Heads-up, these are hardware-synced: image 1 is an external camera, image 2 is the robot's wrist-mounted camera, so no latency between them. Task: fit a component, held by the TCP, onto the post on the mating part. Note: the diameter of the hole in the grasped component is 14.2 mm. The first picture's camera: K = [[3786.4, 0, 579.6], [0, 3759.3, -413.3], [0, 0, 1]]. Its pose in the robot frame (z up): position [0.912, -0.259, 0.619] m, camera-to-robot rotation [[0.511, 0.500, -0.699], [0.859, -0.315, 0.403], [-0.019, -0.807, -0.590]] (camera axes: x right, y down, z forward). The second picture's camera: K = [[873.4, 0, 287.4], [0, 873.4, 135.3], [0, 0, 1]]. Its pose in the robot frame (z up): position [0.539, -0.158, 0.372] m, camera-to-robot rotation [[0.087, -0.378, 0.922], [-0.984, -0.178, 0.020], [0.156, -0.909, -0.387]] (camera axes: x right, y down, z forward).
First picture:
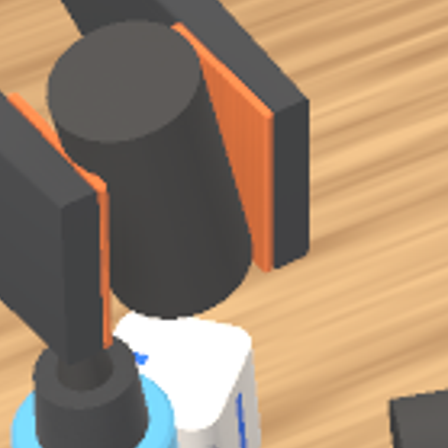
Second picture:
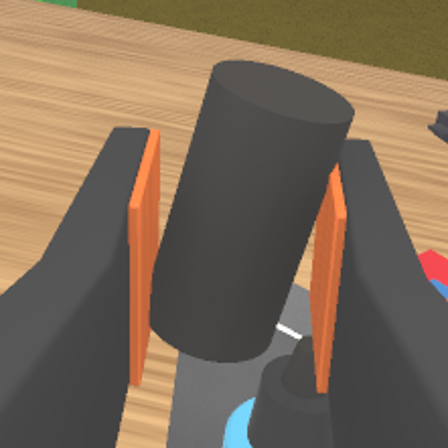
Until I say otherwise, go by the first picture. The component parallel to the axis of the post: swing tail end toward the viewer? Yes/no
No
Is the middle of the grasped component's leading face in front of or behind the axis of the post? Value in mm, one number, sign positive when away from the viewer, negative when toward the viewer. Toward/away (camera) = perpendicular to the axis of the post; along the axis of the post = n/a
6.6
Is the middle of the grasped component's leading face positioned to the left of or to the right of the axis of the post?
Right
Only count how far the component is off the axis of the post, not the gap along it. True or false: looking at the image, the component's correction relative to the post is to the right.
False
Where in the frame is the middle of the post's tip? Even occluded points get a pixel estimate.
x=79, y=332
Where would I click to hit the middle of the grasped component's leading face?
x=180, y=260
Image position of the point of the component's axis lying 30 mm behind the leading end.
x=126, y=90
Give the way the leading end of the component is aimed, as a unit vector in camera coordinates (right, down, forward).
[0.12, 0.73, 0.67]
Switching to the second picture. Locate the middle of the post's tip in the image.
x=313, y=344
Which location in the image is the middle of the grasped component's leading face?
x=207, y=320
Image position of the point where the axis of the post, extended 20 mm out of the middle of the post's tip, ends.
x=341, y=207
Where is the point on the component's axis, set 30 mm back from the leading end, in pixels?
x=279, y=103
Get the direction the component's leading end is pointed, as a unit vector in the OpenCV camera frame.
[-0.30, 0.89, 0.35]
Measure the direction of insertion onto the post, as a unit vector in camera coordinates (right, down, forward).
[-0.16, 0.91, 0.39]
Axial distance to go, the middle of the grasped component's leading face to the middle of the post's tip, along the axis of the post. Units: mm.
2.2 mm
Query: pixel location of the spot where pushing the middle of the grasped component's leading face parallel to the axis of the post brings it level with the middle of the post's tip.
x=205, y=334
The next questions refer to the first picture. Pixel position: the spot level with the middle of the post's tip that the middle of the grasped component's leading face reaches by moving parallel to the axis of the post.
x=182, y=273
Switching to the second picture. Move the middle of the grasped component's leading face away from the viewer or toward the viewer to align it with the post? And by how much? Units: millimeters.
Away, 1.9 mm
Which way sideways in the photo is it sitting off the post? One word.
left
